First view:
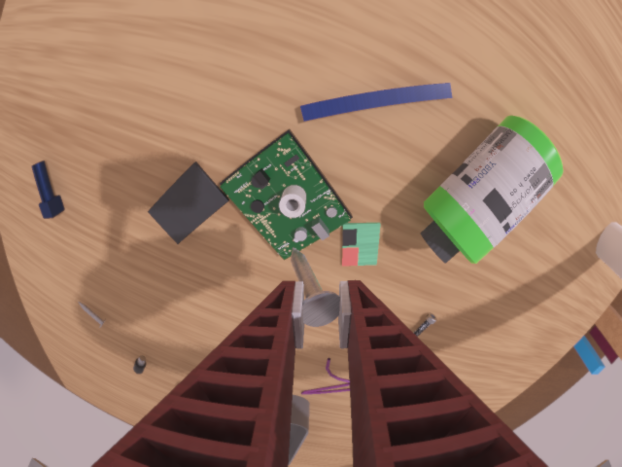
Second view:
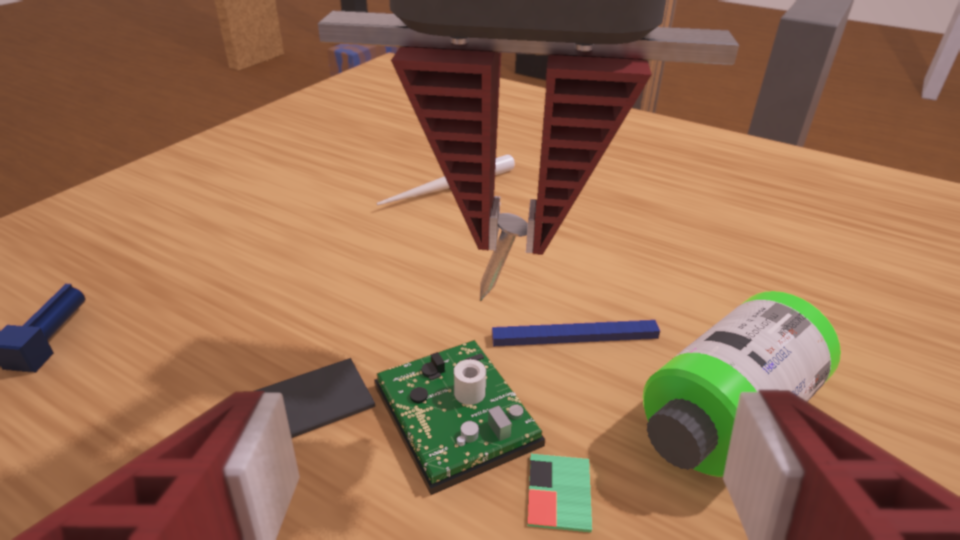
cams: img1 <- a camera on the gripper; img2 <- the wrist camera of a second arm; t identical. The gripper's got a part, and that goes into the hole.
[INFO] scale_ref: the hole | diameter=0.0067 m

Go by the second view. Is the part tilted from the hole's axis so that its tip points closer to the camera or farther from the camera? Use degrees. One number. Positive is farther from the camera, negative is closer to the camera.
0
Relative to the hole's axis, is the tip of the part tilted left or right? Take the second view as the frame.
Left
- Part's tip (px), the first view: (293,248)
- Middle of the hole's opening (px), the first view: (292,206)
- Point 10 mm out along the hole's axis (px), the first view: (290,214)
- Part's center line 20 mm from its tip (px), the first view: (306,277)
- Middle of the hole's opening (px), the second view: (469,370)
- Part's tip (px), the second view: (480,300)
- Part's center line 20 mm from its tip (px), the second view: (497,261)
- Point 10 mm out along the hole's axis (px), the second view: (470,353)
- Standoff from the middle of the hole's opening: 40 mm
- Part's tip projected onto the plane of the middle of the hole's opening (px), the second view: (478,373)
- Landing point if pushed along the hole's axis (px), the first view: (299,207)
